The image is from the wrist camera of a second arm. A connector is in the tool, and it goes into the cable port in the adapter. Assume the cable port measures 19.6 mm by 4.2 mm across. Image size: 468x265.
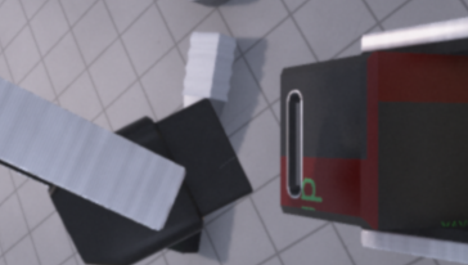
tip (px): x=229, y=144
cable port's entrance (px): x=294, y=144
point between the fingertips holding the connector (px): x=149, y=195
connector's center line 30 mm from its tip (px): x=82, y=218
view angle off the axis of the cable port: 57°
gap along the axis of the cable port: 13.7 mm
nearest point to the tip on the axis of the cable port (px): x=229, y=144
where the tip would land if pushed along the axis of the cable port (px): x=294, y=144
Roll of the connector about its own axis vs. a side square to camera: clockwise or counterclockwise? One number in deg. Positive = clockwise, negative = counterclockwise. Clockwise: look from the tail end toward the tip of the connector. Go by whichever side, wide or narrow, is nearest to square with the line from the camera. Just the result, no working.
9
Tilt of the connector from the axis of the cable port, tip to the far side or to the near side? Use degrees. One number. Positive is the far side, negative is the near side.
-19
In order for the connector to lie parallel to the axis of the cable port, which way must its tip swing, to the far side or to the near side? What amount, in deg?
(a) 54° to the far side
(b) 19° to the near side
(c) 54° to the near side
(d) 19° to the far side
d
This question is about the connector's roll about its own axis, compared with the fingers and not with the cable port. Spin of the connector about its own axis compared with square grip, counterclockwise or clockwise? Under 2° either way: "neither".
counterclockwise
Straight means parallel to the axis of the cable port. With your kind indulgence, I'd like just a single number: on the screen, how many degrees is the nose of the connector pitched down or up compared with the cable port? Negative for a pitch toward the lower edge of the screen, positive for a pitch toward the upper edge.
+27°
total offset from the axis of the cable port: 0.1 mm
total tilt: 32°
